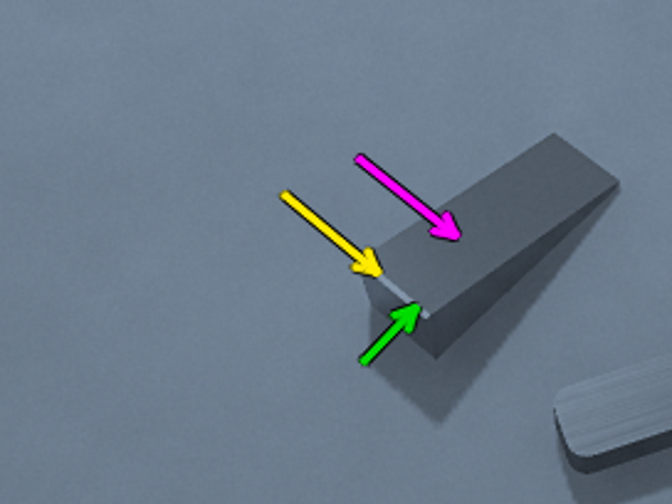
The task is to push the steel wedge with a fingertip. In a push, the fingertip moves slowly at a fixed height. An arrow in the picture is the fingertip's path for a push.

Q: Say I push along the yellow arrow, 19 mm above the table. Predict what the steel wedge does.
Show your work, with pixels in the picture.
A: The push goes from (284, 195) to (376, 271).
In the picture, it goes mostly right.
The center of mass is at (470, 251). Projected to the push's height, it's at (467, 235).
The push's line passes below the center of mass.
Pushing right, below the center of mass, turns it counterclockwise.
Answer: It slides, and turns counterclockwise by about 10° (seen from above).
